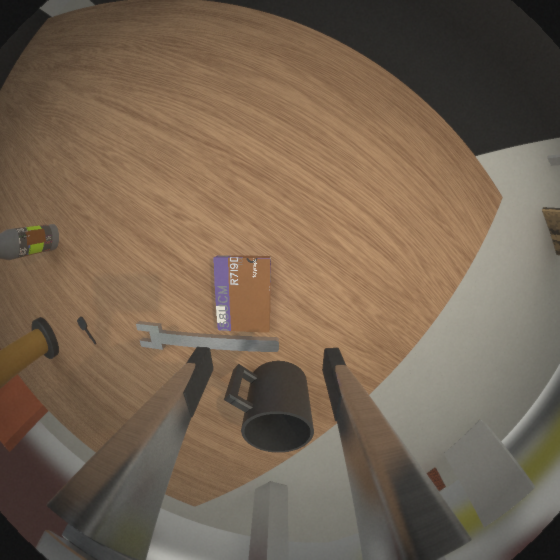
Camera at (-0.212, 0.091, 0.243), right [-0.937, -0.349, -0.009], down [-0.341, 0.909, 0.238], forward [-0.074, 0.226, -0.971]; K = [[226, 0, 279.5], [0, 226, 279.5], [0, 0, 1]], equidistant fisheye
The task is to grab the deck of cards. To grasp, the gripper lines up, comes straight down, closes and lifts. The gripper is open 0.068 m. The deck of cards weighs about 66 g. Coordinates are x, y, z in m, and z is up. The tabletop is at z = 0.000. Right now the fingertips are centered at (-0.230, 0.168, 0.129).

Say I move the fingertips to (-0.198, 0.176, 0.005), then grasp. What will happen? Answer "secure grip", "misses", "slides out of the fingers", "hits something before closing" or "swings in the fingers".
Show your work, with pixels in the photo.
Open fingertips: (214, 294) and (274, 293)
Their height above the table: 0.005 m
Way in: clear.
The fingers overlap it by 0.012 m from their tips.
Width at the pads: 0.059 m
Once gripped, the pads press on it head-on.
Weight: about 66 g
Center of mass: (243, 294), 0.001 m horizontally from the middle of where it's gripped
The pads can hold that.
Answer: secure grip

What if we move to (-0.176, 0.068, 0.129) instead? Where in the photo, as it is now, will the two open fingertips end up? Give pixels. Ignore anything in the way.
(173, 168) and (299, 158)

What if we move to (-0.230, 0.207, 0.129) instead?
(201, 398) and (298, 403)
